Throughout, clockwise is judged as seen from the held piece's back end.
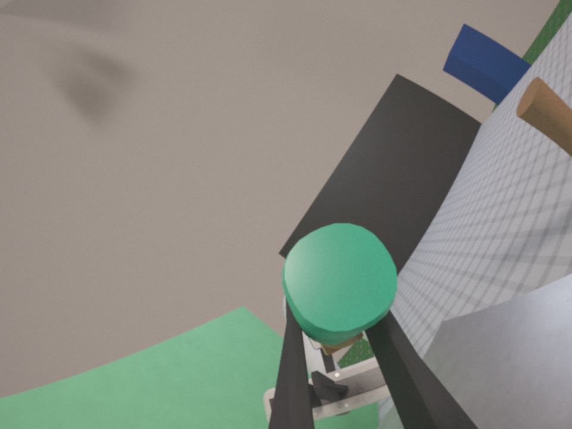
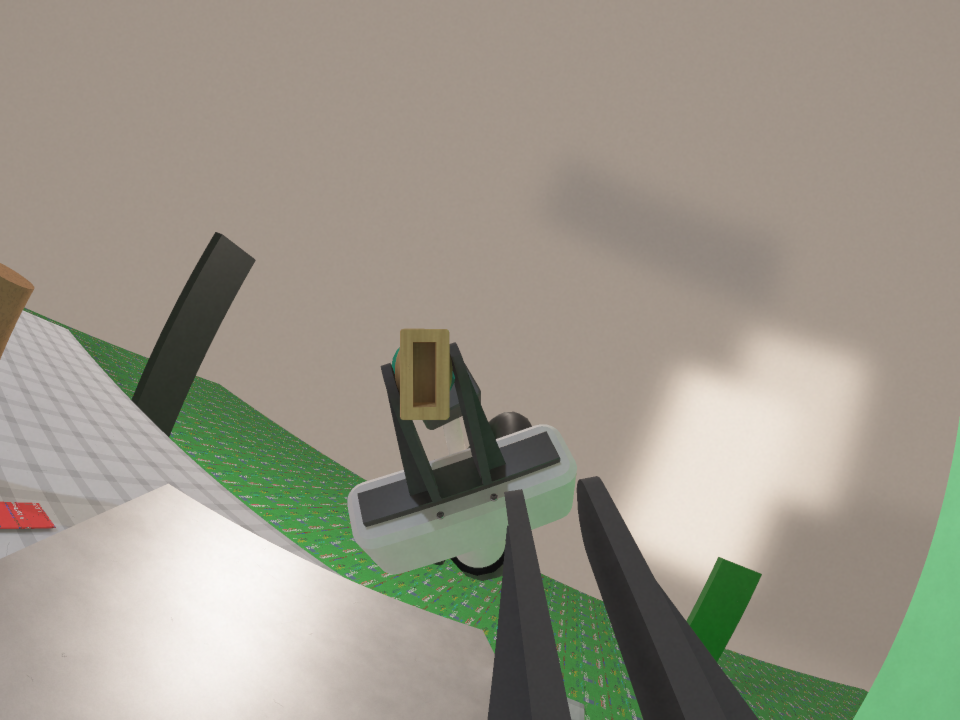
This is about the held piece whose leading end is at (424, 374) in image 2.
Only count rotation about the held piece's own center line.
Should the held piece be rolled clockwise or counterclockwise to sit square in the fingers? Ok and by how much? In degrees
Clockwise, 18°
